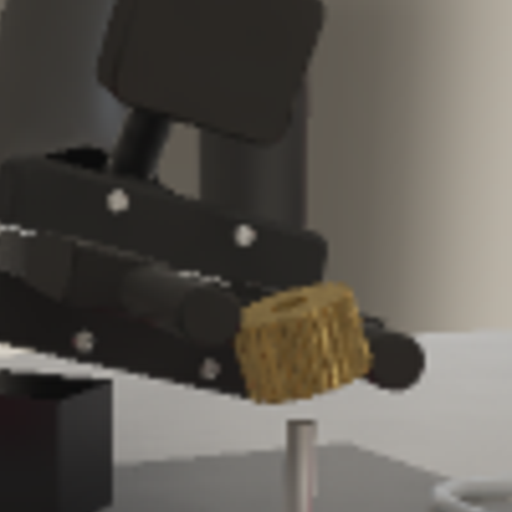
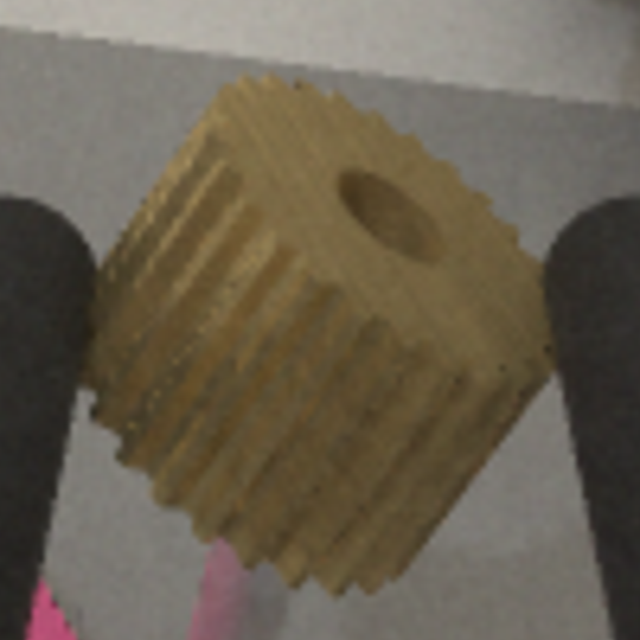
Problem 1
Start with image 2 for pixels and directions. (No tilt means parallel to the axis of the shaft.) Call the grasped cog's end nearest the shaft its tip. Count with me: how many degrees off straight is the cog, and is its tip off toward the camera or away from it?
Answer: 2.8 degrees, toward the camera.

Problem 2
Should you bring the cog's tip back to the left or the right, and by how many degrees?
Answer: The right, 19.1°

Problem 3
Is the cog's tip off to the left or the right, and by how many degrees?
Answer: The left, 19.1°

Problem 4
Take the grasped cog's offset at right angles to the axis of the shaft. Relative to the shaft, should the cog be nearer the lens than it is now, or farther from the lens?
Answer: Farther

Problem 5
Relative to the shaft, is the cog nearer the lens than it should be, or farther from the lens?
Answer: Nearer

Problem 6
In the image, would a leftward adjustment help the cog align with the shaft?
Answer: No
